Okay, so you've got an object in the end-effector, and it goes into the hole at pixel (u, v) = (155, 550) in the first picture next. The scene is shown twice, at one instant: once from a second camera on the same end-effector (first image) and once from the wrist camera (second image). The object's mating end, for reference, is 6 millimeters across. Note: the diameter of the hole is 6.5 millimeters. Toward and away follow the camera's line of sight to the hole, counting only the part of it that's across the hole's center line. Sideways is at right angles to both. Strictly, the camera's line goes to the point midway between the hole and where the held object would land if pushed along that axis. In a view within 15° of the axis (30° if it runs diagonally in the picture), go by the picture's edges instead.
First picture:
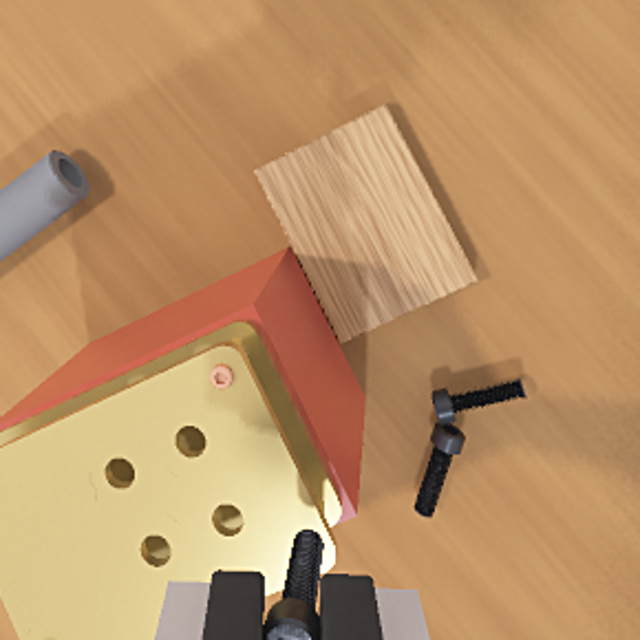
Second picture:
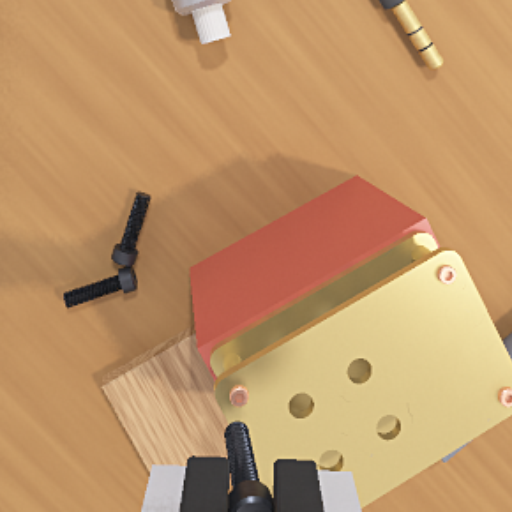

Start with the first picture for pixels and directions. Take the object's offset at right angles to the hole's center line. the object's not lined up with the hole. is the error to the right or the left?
to the right
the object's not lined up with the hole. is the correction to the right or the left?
to the left
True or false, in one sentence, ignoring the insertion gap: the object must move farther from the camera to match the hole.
True, it must move farther from the camera.
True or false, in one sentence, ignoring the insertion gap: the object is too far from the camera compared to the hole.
False, it is not too far from the camera.
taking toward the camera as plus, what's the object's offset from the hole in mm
+19.0 mm
